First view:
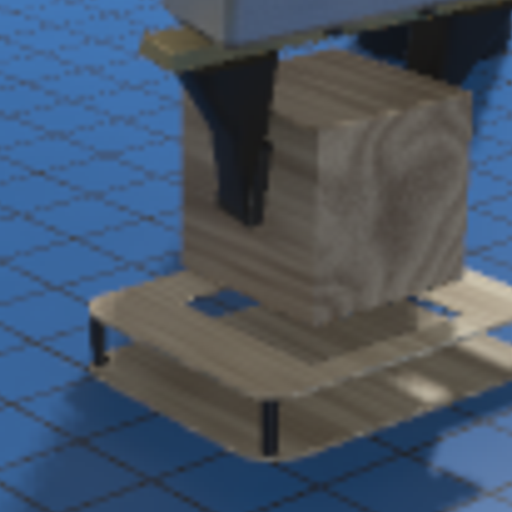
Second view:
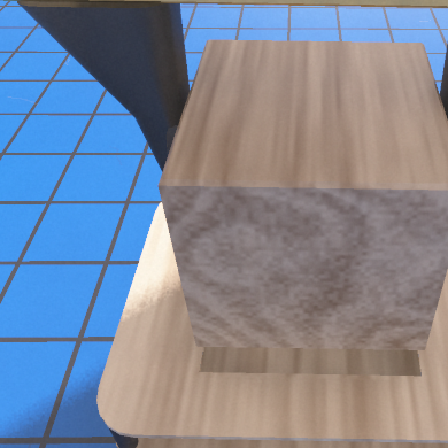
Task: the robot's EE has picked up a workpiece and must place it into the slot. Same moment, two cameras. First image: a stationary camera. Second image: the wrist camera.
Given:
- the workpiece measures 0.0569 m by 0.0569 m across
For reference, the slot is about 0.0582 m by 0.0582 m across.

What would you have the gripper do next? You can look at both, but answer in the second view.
It's lined up and straight, so slide it straight in.
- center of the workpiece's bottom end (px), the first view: (322, 274)
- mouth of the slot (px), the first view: (320, 305)
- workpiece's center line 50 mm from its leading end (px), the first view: (326, 104)
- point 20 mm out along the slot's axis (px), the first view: (322, 239)
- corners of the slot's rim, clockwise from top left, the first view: (178, 299), (329, 254), (464, 311), (311, 362)
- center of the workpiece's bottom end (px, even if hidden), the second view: (311, 262)
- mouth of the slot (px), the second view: (311, 283)
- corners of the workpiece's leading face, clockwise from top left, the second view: (228, 196), (396, 198), (420, 349), (200, 345)
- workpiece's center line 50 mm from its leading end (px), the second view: (314, 119)
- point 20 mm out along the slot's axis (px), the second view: (312, 237)
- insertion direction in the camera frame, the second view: [-0.01, 0.75, 0.66]
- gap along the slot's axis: 9 mm
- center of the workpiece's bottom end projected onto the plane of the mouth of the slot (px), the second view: (311, 282)
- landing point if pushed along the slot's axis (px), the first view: (321, 305)
